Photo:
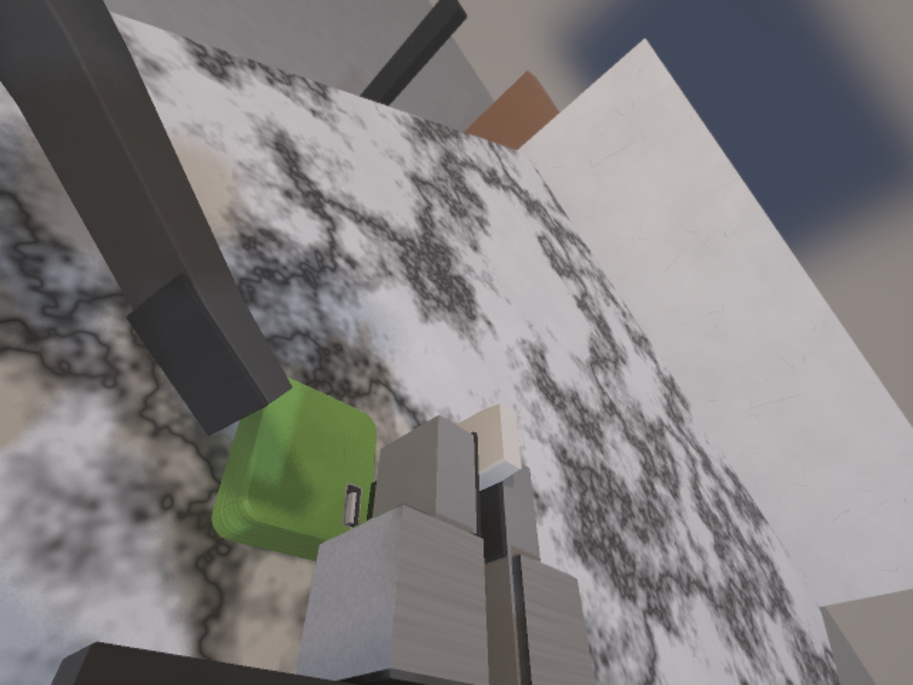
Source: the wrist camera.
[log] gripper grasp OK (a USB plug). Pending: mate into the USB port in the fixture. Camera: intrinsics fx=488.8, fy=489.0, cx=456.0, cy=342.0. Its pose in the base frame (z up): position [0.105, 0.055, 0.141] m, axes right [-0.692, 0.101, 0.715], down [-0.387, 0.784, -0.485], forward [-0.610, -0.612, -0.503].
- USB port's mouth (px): (352, 505)
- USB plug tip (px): (374, 503)
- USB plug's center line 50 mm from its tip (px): (498, 441)
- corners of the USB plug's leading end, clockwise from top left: (370, 483), (381, 488), (377, 525), (365, 520)
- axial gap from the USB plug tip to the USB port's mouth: 6.0 mm
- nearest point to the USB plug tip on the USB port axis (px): (364, 499)
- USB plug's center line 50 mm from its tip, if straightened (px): (498, 441)
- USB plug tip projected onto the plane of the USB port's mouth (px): (361, 510)

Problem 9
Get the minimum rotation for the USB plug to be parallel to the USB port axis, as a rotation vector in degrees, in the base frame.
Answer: [0, 0, 0]

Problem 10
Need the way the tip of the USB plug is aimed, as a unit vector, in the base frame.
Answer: [0.00, 0.00, -1.00]

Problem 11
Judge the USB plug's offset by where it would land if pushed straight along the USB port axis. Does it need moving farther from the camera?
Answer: No.

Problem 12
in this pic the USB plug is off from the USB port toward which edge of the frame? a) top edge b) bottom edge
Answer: b

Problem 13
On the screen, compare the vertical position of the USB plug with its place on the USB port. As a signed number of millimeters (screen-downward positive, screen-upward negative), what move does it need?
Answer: -2.5 mm

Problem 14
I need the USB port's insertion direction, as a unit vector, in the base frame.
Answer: [0.00, 0.00, -1.00]

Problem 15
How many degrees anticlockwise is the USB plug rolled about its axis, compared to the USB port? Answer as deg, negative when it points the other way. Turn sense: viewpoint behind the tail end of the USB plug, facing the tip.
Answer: -3

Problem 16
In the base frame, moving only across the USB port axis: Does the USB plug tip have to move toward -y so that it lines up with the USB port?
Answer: yes
